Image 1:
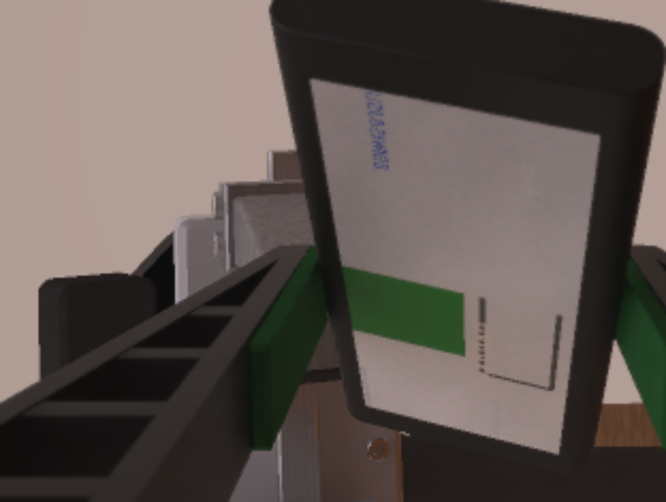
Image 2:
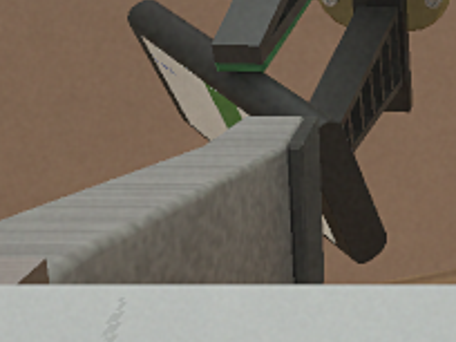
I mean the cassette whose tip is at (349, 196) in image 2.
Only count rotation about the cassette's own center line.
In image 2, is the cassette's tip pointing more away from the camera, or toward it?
Toward
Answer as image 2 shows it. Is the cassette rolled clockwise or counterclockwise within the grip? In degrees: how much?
Counterclockwise, 15.0°
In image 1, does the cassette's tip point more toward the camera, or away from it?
Away
